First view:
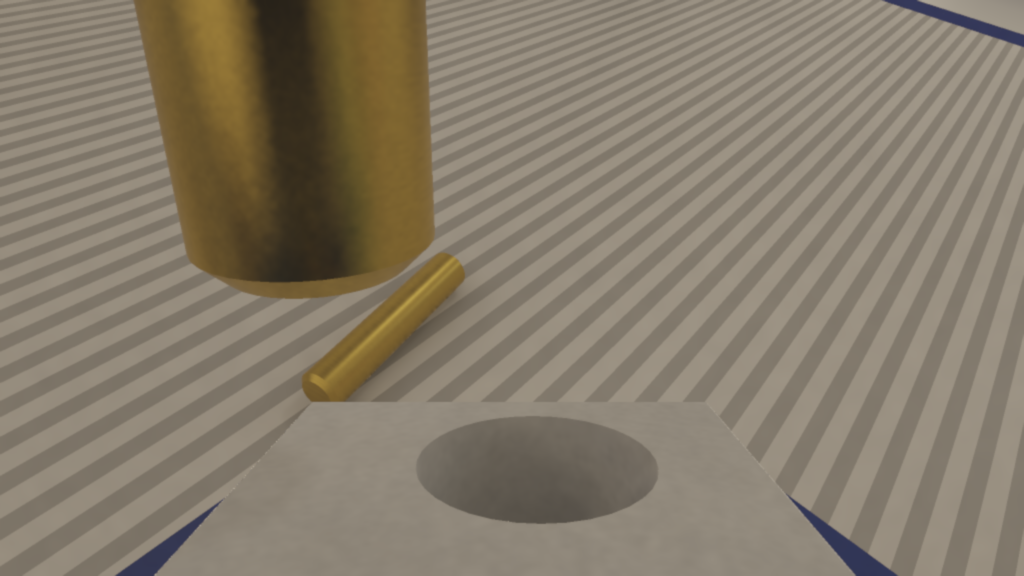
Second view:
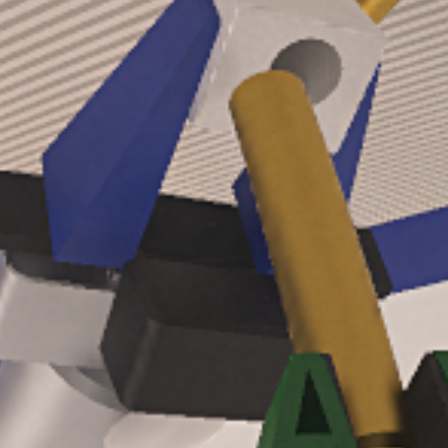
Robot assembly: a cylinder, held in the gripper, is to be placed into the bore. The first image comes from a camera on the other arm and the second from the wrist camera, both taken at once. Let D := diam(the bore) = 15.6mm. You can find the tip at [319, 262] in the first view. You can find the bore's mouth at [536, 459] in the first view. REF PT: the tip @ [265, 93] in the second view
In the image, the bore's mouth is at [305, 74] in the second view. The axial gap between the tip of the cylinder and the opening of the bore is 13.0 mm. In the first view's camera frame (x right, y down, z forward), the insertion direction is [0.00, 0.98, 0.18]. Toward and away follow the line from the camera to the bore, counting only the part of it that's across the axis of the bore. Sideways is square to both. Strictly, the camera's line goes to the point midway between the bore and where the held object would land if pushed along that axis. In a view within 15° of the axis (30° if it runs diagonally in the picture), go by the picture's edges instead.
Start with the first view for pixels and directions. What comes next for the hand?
Swing the cylinder's back end 13.2° to the far side, pivoting on its tip. Shift the cylinder 13.4 mm right and 2.0 mm to the near side. Then slide it straight in.
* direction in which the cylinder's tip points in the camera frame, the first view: [-0.01, 0.91, 0.40]
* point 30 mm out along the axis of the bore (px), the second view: [363, 160]
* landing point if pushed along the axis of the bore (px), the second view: [244, 59]
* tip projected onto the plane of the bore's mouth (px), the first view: [330, 458]
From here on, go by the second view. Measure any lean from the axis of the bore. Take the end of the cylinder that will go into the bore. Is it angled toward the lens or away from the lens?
Toward the lens
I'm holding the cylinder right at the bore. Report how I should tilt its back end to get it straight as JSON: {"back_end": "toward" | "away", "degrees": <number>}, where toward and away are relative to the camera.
{"back_end": "toward", "degrees": 9.0}
